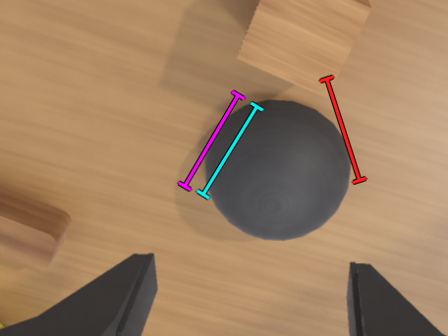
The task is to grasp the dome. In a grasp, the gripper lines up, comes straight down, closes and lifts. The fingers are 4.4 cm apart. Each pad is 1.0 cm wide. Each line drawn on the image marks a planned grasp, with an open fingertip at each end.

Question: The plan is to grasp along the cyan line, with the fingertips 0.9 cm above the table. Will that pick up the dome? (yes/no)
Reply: no
